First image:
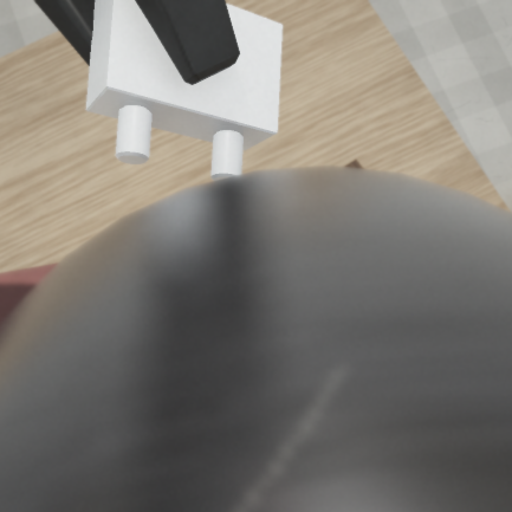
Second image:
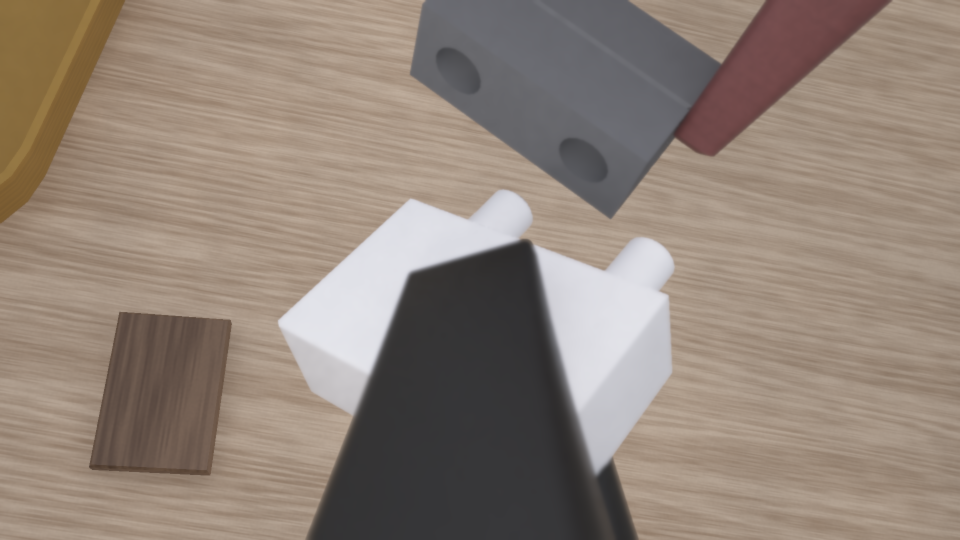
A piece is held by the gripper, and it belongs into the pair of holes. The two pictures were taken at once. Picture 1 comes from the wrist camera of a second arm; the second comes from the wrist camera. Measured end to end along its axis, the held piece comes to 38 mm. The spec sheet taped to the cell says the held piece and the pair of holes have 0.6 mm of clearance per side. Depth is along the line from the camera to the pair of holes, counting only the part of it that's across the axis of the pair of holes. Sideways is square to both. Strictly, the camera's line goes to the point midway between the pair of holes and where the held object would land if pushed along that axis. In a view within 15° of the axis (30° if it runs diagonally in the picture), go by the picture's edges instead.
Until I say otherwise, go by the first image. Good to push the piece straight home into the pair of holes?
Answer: Not yet. Tilt the piece's tail end 2° left and 3° to the far side, pivoting on its leading end. Twist it 28° clockwise, as seen from its tail end. Shift the piece 17.5 mm right and 1.0 mm to the near side. Then slide it straight in.

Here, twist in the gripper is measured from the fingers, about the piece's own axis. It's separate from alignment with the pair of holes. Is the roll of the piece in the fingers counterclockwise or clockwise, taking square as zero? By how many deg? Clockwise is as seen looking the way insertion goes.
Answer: Clockwise, 9°
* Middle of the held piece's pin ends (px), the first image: (180, 170)
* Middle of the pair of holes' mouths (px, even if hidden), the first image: (259, 211)
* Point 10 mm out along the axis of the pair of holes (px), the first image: (259, 167)
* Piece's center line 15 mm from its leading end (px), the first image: (185, 106)
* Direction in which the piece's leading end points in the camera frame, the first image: [-0.05, 0.99, -0.11]
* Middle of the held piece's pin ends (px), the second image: (580, 230)
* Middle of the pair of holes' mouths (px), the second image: (519, 115)
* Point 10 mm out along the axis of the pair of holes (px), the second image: (480, 157)
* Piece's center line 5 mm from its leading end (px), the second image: (561, 251)
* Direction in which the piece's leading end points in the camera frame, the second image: [0.60, -0.63, 0.50]
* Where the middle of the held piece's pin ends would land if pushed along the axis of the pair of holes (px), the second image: (614, 187)
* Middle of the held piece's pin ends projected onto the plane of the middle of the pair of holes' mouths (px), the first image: (179, 211)
